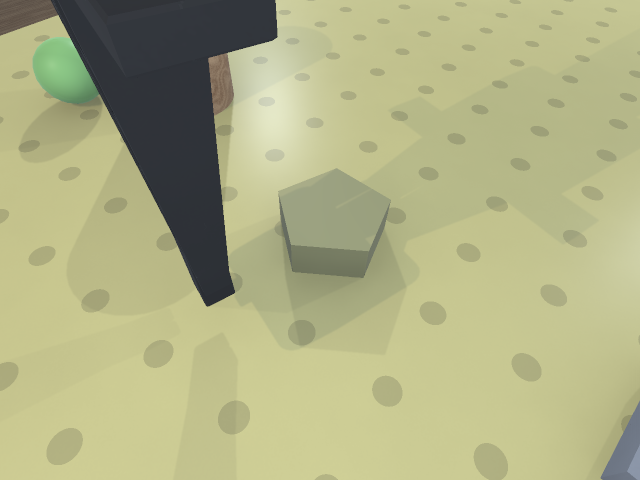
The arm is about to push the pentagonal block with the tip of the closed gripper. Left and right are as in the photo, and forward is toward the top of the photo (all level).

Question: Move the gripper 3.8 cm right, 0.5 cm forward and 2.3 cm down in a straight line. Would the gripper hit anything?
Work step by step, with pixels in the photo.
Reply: Path of the gripper's tip: [214, 287] to [304, 304]
Height above the table: 1.3 cm to -1.0 cm
After 2.7 cm, a finger hits the table at [252, 293].
Answer: Yes
